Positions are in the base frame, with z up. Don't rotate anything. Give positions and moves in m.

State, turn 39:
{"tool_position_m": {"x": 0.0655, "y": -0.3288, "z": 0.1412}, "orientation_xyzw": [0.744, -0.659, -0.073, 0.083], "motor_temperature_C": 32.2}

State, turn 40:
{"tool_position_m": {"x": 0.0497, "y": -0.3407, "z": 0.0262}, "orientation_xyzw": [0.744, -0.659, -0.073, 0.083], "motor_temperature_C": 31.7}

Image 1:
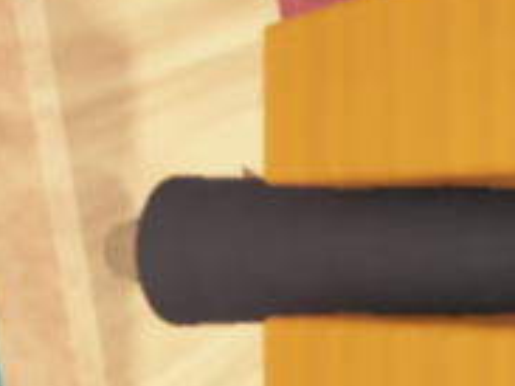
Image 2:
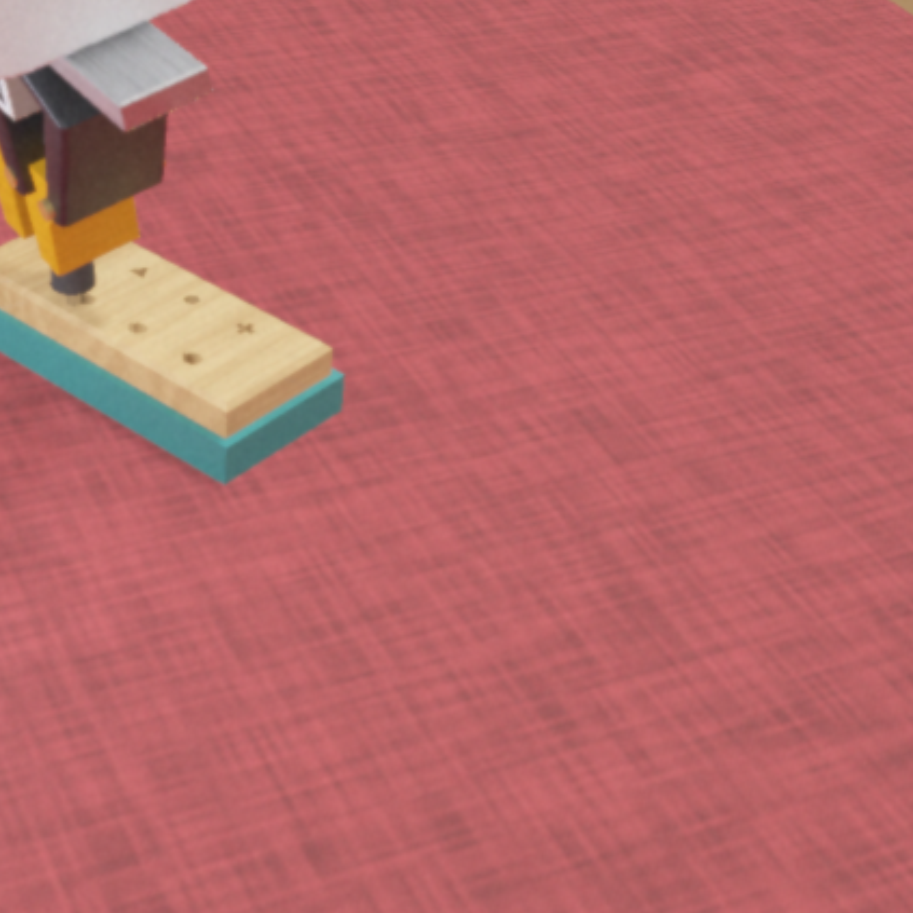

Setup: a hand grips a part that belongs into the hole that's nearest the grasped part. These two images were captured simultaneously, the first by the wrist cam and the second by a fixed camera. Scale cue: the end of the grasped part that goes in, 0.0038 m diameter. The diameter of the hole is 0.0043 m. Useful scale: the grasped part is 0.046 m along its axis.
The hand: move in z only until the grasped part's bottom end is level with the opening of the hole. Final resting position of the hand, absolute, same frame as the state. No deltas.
{"x": 0.0497, "y": -0.3407, "z": 0.0260}
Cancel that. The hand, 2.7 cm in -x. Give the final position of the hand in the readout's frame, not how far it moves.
{"x": 0.0227, "y": -0.3407, "z": 0.0262}
